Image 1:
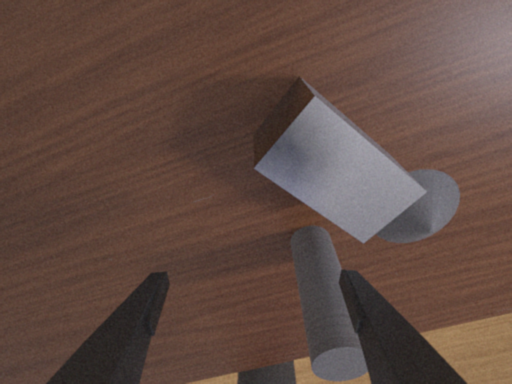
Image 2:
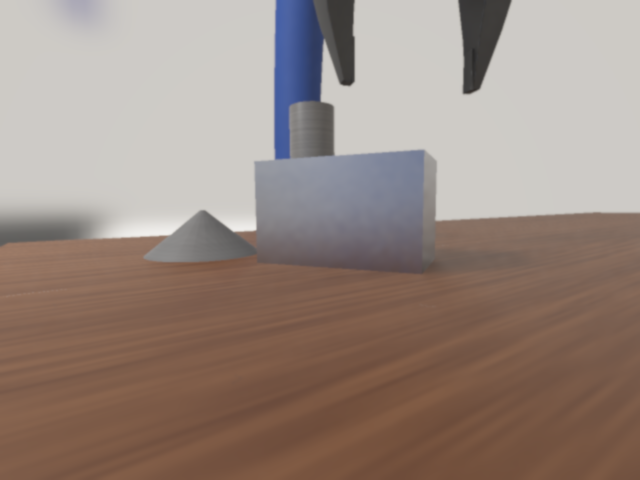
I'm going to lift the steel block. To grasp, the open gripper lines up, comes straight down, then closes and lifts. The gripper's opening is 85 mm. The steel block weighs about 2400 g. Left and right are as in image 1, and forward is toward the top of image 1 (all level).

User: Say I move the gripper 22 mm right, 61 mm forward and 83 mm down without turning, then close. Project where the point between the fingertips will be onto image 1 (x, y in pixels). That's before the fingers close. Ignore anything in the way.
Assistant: (288, 108)

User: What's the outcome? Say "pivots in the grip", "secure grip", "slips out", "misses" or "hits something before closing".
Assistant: slips out
